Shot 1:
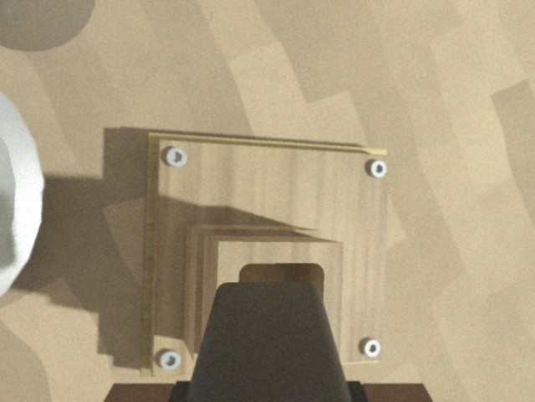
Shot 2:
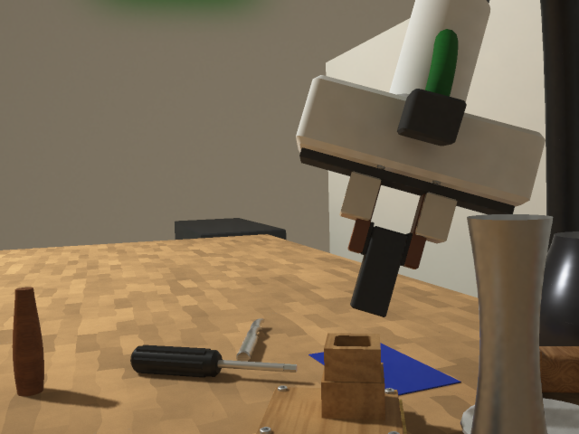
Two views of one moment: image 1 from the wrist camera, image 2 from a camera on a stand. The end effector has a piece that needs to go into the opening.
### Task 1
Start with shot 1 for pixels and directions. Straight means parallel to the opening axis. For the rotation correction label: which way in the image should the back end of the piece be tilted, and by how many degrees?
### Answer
Right, 17°
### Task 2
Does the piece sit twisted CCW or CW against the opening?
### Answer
It sits twisted 3° CCW.
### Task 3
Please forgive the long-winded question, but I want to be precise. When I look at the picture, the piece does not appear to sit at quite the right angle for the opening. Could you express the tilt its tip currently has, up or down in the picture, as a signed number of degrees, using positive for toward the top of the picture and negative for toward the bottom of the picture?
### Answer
+10°
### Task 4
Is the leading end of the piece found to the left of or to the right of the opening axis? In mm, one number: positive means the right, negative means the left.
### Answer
-9.3
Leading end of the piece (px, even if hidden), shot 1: (268, 329)
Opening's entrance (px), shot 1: (281, 308)
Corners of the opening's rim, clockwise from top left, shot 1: (239, 263), (324, 262), (321, 350), (236, 356)
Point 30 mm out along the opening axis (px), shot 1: (330, 340)
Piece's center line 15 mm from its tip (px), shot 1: (268, 364)
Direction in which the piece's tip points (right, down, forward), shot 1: [0.00, -0.19, 0.98]
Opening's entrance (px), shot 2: (352, 340)
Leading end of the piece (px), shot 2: (367, 311)
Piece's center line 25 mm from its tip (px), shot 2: (377, 272)
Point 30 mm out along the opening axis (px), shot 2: (351, 293)
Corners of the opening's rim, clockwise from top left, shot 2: (335, 335), (371, 335), (371, 346), (333, 346)
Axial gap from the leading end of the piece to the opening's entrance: 18.6 mm
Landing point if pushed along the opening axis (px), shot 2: (367, 340)
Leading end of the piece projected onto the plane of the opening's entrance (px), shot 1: (246, 310)
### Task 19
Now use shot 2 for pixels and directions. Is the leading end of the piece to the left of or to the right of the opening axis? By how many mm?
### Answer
Right, 9.3 mm
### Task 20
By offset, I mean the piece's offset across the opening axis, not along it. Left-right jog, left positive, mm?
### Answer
9.3 mm
